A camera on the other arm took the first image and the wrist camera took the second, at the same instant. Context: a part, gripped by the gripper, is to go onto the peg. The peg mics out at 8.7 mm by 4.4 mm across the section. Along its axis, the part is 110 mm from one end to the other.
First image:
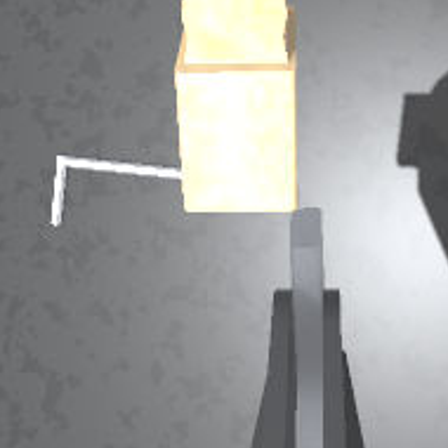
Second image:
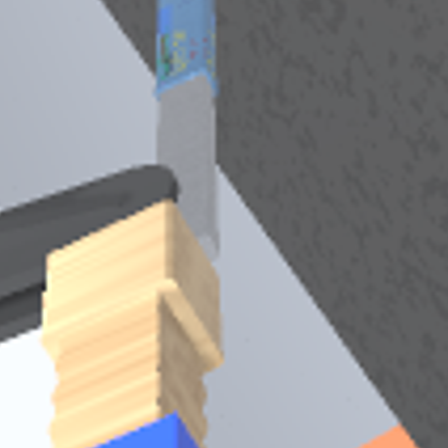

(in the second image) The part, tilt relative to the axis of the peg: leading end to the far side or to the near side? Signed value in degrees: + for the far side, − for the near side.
-1
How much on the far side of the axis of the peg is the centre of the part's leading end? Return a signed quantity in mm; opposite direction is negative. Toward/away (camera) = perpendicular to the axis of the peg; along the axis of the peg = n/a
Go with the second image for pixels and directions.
-5
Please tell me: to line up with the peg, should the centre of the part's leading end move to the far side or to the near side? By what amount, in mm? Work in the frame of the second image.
5 mm to the far side
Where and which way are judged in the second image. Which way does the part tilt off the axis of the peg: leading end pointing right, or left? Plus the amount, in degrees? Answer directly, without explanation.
1° left
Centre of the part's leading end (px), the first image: [243, 170]
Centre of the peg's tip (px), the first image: [305, 227]
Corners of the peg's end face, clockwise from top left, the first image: [291, 208], [321, 207], [321, 246], [289, 247]
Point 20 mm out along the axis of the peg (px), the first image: [300, 101]
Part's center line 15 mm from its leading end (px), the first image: [240, 69]
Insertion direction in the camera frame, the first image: [0.05, 0.92, 0.39]
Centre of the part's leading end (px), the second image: [134, 267]
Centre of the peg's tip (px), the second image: [186, 257]
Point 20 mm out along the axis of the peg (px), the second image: [185, 333]
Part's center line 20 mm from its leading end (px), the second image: [131, 352]
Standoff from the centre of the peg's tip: 12 mm
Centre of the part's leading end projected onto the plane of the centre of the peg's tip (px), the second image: [136, 224]
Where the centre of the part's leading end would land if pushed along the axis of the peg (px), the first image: [249, 245]
